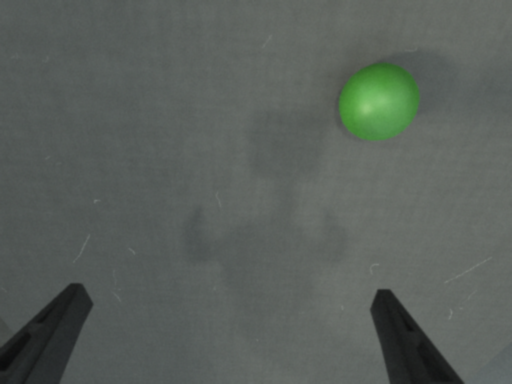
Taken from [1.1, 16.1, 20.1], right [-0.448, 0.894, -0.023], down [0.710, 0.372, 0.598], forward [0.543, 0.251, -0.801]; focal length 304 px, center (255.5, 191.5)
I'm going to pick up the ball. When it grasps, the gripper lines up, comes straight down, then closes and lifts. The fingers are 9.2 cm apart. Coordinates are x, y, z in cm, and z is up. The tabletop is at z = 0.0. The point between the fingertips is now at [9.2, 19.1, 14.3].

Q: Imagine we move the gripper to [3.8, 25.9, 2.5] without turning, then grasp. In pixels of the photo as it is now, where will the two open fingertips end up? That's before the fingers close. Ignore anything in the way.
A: [311, 107] and [468, 108]

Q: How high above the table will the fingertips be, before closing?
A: 2.5 cm

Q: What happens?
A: It's held firmly, and lifts cleanly.

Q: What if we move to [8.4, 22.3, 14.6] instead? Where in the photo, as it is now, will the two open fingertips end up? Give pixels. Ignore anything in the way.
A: [188, 318] and [469, 324]

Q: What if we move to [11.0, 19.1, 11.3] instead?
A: [113, 258] and [324, 261]

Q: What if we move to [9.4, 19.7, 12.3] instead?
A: [128, 258] and [366, 262]

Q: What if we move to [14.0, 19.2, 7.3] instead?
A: [133, 235] and [287, 237]
